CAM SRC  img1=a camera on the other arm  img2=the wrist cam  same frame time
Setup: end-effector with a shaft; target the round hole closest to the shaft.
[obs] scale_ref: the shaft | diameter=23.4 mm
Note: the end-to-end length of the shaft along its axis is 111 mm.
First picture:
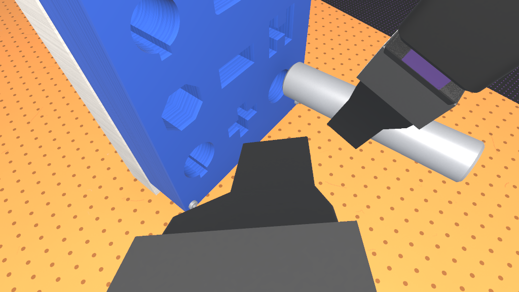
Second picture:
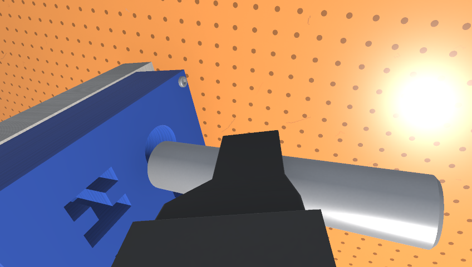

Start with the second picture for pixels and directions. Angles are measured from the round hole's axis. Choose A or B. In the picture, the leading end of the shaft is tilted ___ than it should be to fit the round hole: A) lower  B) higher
B
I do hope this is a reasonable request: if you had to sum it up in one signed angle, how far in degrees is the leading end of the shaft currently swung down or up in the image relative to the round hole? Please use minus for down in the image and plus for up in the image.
+2°
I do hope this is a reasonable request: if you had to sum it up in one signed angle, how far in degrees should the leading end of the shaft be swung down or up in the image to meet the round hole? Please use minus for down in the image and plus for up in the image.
-2°
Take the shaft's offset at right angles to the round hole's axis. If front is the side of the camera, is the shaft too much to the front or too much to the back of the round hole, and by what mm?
Too much to the front, 9 mm.
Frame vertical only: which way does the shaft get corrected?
Toward the top
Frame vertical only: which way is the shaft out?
Toward the bottom
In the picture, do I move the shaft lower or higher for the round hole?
Move it higher in the picture.
